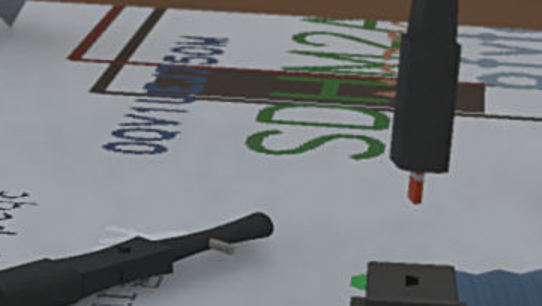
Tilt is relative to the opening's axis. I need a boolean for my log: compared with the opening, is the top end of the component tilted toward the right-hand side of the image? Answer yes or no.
yes

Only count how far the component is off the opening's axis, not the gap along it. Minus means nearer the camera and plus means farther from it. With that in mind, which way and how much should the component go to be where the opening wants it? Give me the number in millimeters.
-3 mm

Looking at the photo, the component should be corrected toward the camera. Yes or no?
Yes

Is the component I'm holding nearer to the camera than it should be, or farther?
It's farther than it should be.

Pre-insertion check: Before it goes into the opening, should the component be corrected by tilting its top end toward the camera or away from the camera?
Its top end should be tilted 4° toward the camera.

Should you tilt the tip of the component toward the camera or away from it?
away
